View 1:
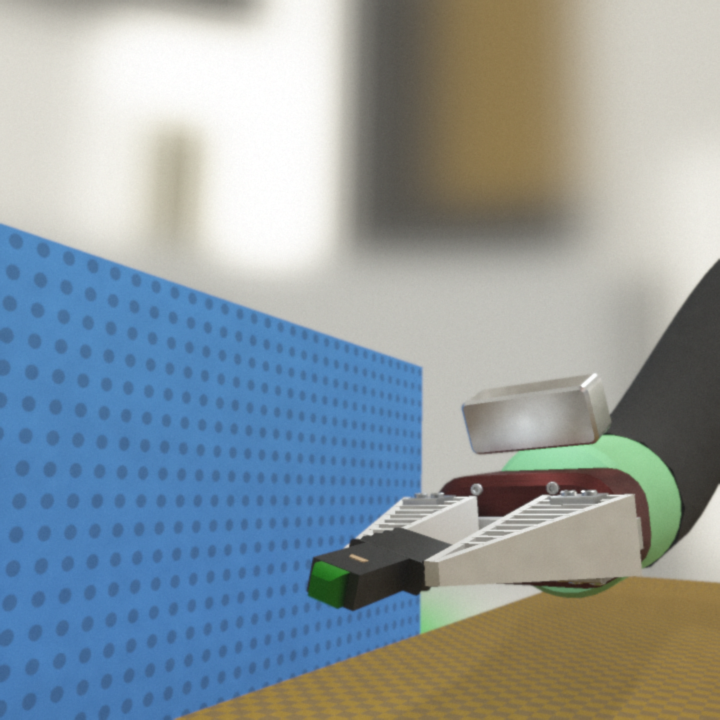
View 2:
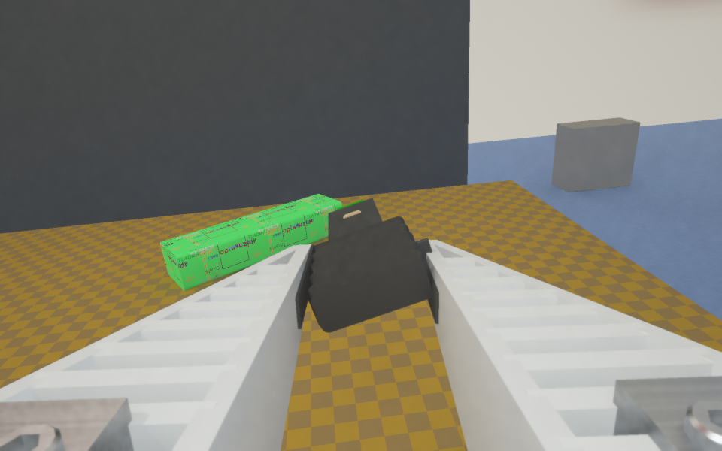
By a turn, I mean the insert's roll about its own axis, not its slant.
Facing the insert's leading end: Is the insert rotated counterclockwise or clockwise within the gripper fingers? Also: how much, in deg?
16.6° clockwise

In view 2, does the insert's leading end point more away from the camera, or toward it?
away

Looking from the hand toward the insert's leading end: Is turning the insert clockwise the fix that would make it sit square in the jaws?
yes
